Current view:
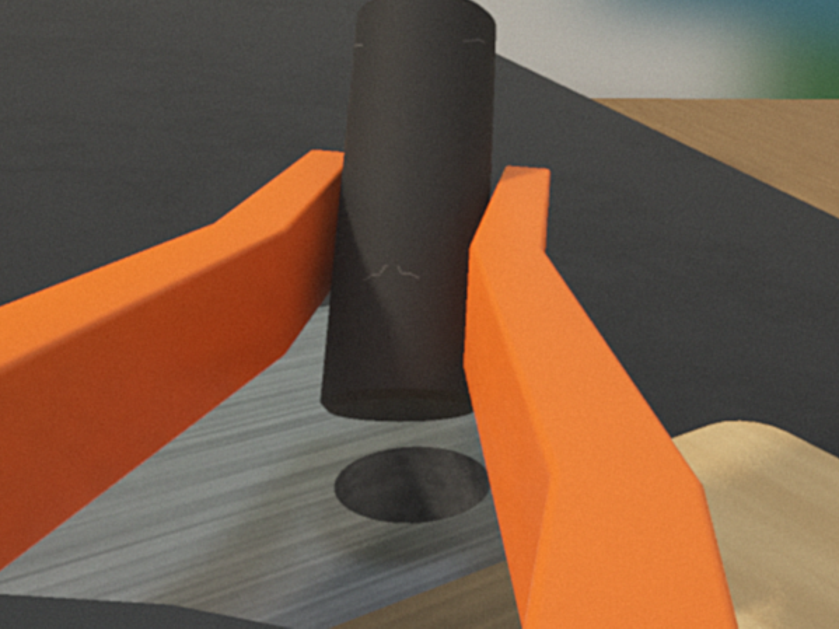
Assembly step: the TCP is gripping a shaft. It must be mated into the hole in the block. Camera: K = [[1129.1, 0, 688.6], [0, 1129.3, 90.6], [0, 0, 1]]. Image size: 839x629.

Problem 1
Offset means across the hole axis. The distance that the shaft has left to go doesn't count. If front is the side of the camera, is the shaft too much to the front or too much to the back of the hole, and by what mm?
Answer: Too much to the front, 8 mm.
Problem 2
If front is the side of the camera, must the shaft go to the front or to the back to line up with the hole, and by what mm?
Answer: To the back, 8 mm.
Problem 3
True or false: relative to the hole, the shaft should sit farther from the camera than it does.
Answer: True
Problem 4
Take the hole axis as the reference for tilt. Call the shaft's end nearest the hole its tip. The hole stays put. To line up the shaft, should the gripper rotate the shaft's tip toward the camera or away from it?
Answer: Rotate the tip 34° away from the camera.
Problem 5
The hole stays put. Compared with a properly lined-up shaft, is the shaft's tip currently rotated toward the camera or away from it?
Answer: The tip is rotated 34° toward the camera.
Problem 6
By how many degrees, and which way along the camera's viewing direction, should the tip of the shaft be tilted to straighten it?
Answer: 34° away from the camera
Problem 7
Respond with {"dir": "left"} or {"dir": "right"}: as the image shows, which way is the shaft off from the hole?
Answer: {"dir": "left"}
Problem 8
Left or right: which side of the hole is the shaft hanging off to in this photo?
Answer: left
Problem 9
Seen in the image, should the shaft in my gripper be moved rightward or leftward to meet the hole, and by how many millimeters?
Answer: Rightward, 2 mm
